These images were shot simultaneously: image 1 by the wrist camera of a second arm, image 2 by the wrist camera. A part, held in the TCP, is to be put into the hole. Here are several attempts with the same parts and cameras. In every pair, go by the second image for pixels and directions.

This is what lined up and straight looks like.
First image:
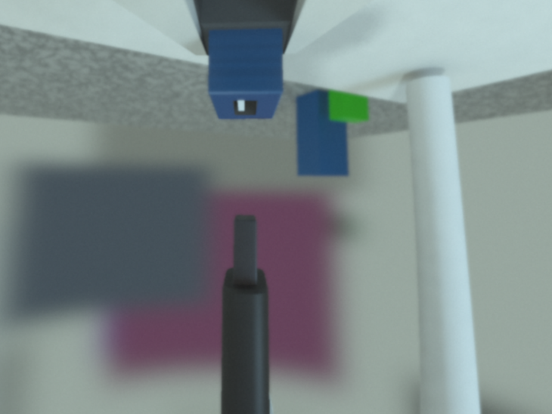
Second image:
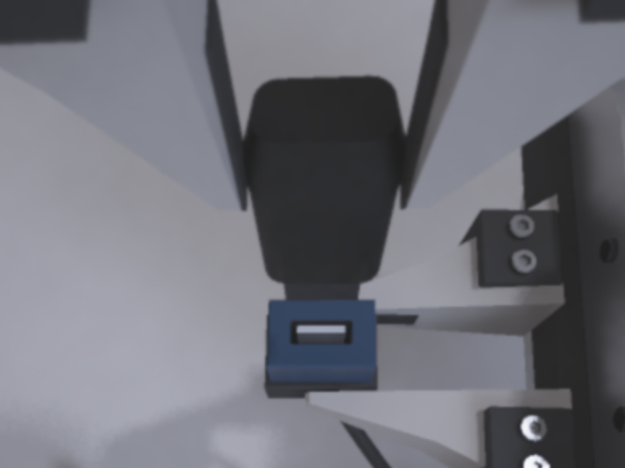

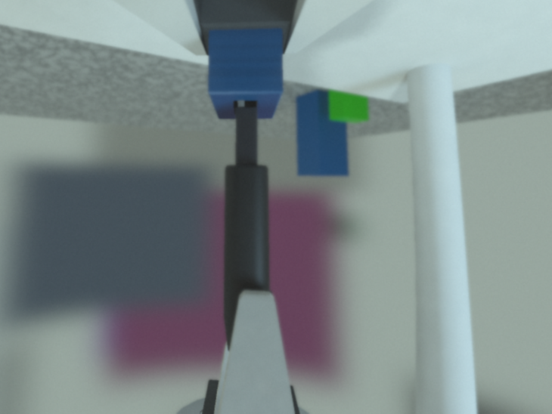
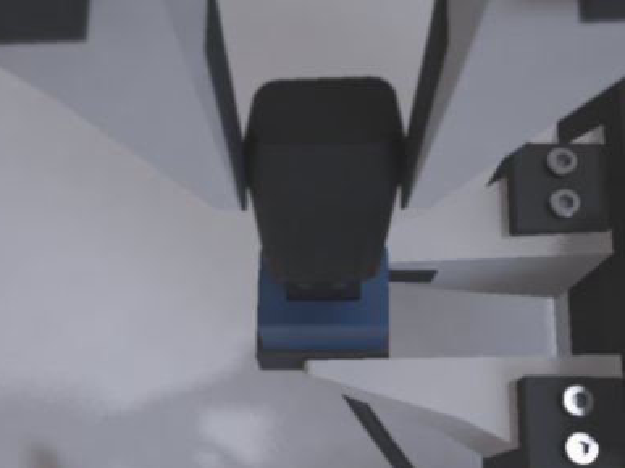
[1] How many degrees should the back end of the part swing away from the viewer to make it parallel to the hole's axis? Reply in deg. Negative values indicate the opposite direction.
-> 0
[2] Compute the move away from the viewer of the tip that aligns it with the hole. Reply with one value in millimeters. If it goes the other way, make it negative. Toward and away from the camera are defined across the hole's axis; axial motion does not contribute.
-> 0

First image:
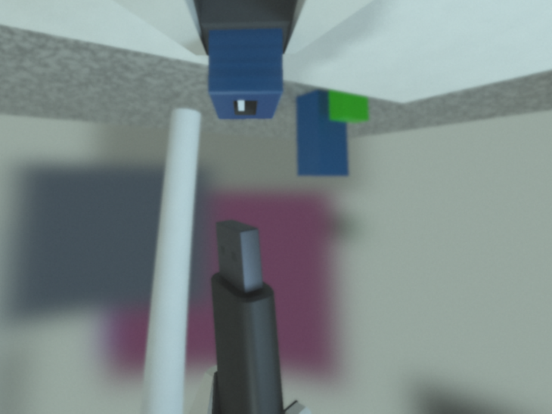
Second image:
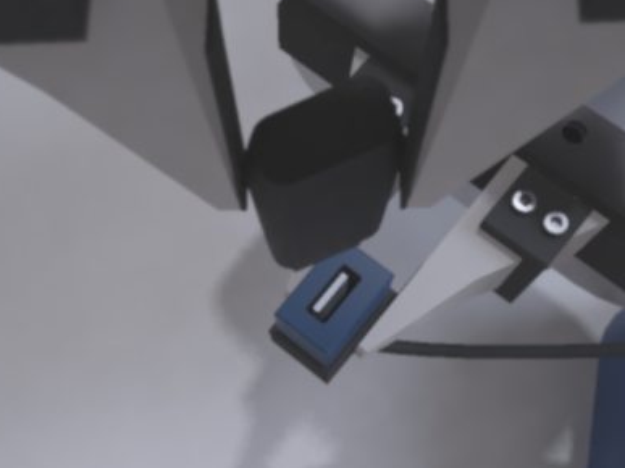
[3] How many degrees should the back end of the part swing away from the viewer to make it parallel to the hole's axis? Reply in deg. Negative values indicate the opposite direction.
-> 7
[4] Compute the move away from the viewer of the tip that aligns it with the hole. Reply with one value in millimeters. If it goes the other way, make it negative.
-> 0

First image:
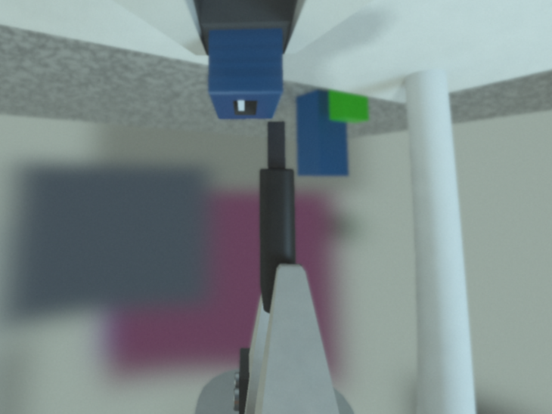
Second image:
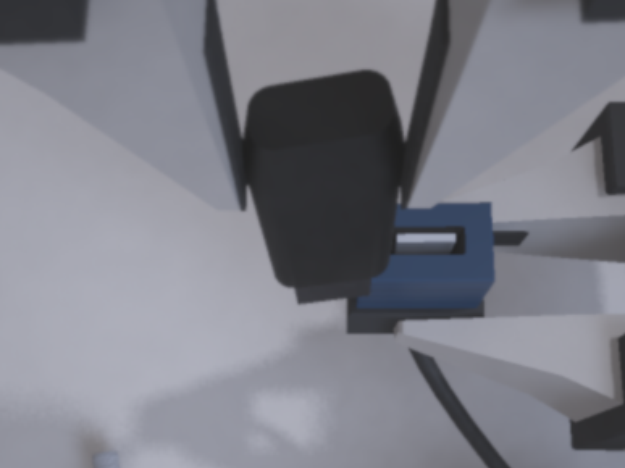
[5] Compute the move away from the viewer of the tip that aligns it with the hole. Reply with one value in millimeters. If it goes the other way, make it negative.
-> 12

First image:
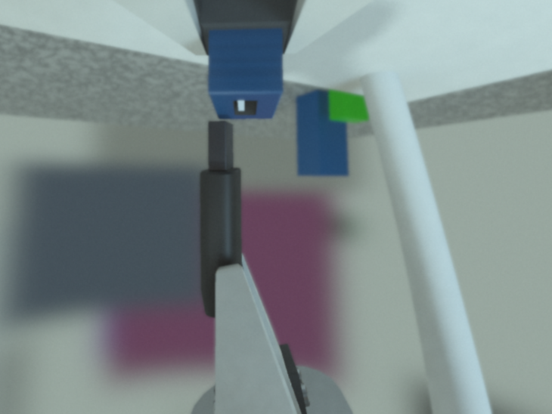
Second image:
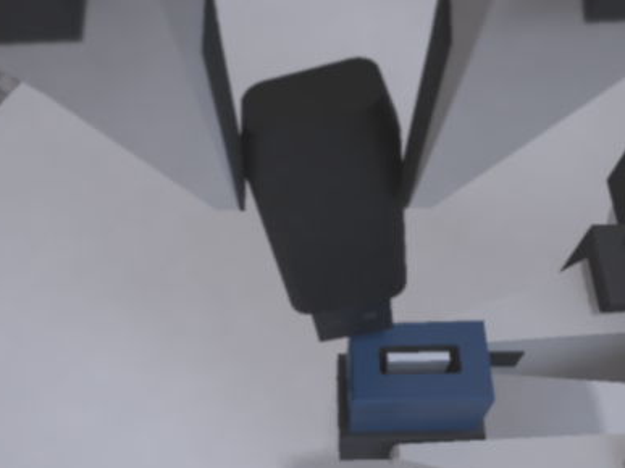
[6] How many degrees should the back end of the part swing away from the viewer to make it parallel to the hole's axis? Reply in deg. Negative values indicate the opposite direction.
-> 2
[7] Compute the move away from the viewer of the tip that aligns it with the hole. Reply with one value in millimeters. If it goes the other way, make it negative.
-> -4
